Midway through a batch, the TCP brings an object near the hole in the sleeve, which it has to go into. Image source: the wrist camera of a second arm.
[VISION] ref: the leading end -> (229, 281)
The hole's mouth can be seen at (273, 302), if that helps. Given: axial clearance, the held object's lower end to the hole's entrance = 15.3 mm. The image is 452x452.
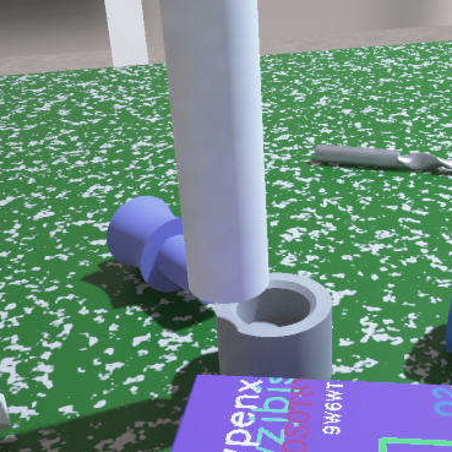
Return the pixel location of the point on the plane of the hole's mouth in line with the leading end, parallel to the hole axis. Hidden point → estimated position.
(232, 328)
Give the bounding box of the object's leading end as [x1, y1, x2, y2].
[188, 262, 268, 303]
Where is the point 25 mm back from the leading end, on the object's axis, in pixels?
(222, 197)
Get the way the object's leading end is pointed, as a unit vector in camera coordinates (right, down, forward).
[0.02, 0.89, 0.46]
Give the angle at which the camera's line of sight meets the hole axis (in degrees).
57.3°
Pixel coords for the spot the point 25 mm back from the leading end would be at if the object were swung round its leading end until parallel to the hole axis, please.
(222, 197)
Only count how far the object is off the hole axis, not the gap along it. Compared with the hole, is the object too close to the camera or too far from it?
Too close
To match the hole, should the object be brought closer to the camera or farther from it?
Farther
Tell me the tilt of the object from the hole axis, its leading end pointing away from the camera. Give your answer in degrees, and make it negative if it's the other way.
-0.1
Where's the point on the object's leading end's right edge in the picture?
(268, 279)
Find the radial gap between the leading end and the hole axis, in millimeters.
17.2 mm
